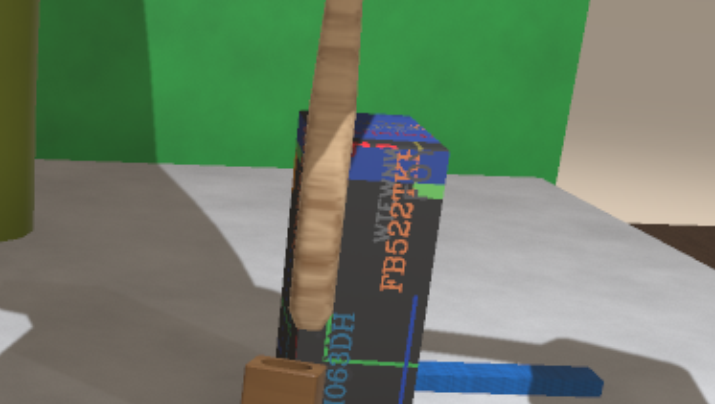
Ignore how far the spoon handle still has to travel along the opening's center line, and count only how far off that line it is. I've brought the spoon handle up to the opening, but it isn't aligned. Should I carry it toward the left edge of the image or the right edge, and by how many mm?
The left edge, 4.0 mm
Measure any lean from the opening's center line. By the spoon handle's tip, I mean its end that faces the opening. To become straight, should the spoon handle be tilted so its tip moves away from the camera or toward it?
It should be tilted so its tip moves toward the camera.
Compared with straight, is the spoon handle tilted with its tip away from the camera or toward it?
It's tilted with its tip away from the camera.
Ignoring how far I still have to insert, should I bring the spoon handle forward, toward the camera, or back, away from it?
I should bring it forward.
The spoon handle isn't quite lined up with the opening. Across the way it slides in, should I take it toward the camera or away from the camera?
toward
